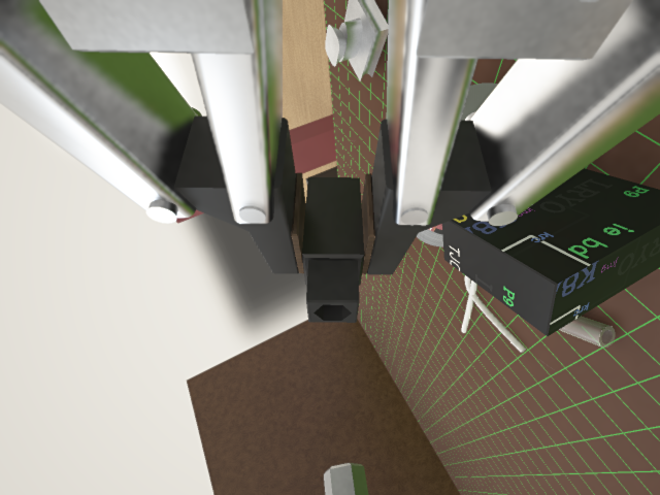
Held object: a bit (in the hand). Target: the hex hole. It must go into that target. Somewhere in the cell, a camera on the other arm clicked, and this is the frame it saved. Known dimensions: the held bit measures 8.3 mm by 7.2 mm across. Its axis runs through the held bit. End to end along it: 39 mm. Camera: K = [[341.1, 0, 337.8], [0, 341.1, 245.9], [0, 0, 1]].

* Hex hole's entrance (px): (332,313)
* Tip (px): (343,467)
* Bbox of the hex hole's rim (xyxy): [314, 304, 350, 320]
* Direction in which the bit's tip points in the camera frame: [-0.13, -0.71, 0.69]
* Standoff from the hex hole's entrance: 28.3 mm
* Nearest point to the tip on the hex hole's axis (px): (331,460)
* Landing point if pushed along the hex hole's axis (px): (342,334)

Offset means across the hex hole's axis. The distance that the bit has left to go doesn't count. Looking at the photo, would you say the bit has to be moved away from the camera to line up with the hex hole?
No

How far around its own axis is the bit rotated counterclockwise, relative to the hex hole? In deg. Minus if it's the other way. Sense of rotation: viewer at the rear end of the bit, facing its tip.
12

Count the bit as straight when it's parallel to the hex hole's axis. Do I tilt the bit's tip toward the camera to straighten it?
Yes.
